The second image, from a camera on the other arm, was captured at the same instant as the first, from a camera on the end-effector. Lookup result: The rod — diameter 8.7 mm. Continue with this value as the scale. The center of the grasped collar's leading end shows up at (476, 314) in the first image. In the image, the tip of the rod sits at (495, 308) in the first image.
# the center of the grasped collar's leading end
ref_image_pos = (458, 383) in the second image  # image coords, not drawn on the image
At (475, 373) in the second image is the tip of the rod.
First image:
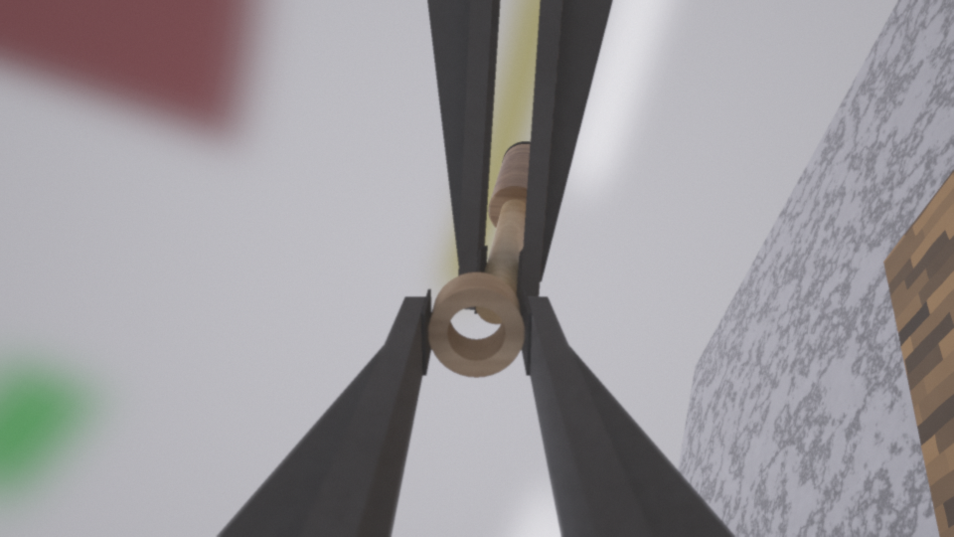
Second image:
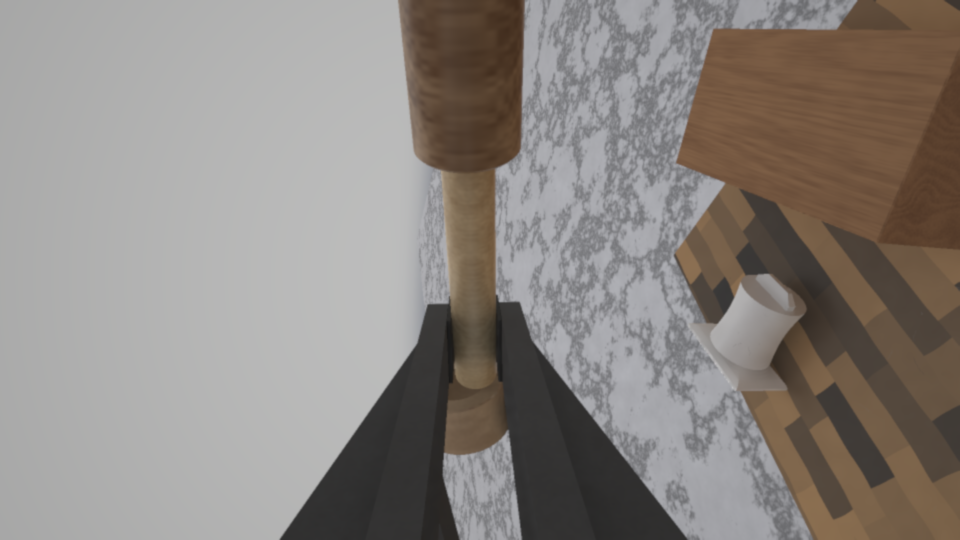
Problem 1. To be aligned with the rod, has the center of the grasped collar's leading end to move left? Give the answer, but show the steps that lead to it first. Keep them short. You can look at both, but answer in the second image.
Leading end at (458, 383), rod at (475, 373)
Gap along the axis ≈ 3.0 mm
Pushed straight on, it lands at (458, 374)
Its miss has a component of 17.6 px left
Scale that way ≈ 4.7 px/mm
Offset = 17.6 / 4.7 = 3.7 mm
Answer: no
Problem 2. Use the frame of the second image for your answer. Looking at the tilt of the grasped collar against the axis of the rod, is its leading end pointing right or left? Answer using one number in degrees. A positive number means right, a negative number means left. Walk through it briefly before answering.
Leading end at (458, 383)
10 mm back along its center line: (467, 419)
If it were straight, that would be at (460, 412)
The difference has a component of 5.9 px right
At about 4.44 px/mm, that's 5.9 / 4.44 = 1.3 mm
Its rear end leans asin(1.3 / 10) = 7° that way, so its leading end points left
Answer: -7
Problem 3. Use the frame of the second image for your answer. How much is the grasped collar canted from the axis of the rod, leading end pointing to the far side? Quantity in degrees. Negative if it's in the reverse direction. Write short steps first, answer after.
Leading end at (458, 383)
10 mm back along its center line: (467, 419)
If it were straight, that would be at (460, 412)
The difference has a component of 9.1 px to the near side
At about 3.65 px/mm, that's 9.1 / 3.65 = 2.5 mm
Its rear end leans asin(2.5 / 10) = 14° that way, so its leading end points to the far side
Answer: 14
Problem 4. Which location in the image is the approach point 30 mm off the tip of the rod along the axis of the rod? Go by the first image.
(475, 402)
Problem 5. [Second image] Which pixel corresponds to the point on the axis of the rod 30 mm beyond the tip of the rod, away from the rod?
(479, 454)
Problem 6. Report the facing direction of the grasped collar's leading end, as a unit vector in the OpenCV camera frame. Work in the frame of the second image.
[-0.16, -0.89, -0.42]
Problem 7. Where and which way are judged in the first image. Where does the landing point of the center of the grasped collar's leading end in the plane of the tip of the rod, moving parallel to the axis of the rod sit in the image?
(478, 306)
